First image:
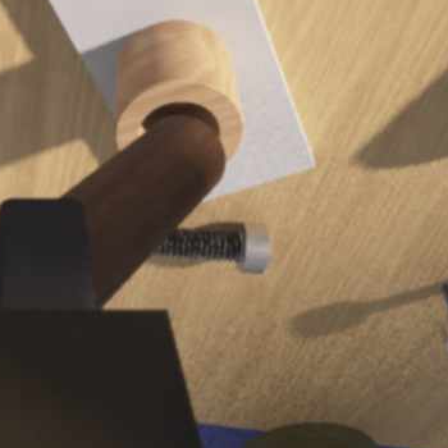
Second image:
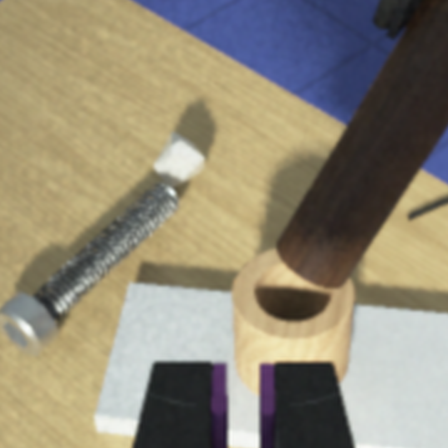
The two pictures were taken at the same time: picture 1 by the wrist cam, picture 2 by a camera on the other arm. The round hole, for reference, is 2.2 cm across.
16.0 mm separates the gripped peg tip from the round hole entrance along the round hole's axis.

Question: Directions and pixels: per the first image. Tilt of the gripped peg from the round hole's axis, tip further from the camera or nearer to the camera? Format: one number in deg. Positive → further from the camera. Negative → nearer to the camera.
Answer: 20

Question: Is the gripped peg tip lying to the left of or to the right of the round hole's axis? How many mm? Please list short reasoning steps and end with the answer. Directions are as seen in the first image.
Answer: Tip at (183, 156), round hole at (178, 134)
Gap along the axis ≈ 16.0 mm
Pushed straight in, it lands at (180, 118)
Its miss has a component of 3.0 px to the right
Scale that way ≈ 3.78 px/mm
Offset = 3.0 / 3.78 = 0.8 mm
Answer: Right, 0.8 mm

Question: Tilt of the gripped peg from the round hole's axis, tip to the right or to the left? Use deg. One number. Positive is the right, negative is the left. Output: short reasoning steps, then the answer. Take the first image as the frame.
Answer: Tip at (183, 156)
30 mm back along its center line: (131, 203)
If it were straight, that would be at (192, 242)
The difference has a component of 55.7 px to the left
At about 4.57 px/mm, that's 55.7 / 4.57 = 12.2 mm
Its back end leans asin(12.2 / 30) = 24° that way, so its tip points to the right
Answer: 24

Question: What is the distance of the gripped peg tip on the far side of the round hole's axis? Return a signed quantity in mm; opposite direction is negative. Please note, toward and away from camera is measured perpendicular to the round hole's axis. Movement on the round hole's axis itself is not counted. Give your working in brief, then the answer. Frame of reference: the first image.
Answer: The first image: tip at (183, 156), round hole at (178, 134)
The second image: tip at (311, 261), round hole at (293, 291)
Let g be the gap along the axis, d the offset away from the first image's camera, and s the offset to the right in the first image
s ≈ 0.8 mm
In the first image it looks 5.6 mm out along the axis: 0.62 g + 0.79 d = 5.6
In the second image it looks 4.8 mm across the axis (right is positive): -0.92 d - 0.38 s = 4.8
Solving: g = 16.1 mm, d = -5.5 mm
Answer: -5.5
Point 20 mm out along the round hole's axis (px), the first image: (183, 183)
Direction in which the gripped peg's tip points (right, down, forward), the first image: [0.53, -0.40, 0.75]
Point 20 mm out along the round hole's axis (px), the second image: (294, 243)
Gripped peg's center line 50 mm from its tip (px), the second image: (407, 109)
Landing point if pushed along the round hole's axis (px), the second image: (310, 299)

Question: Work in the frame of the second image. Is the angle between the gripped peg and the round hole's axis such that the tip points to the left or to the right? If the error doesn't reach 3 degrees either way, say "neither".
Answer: Left

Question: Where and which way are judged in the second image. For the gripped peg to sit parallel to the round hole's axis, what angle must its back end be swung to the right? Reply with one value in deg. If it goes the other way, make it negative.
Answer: -27

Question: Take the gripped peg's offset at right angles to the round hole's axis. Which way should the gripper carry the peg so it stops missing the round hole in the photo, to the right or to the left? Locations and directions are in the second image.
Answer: It should carry it to the left.

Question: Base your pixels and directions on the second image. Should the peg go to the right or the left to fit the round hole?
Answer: It should go to the left.
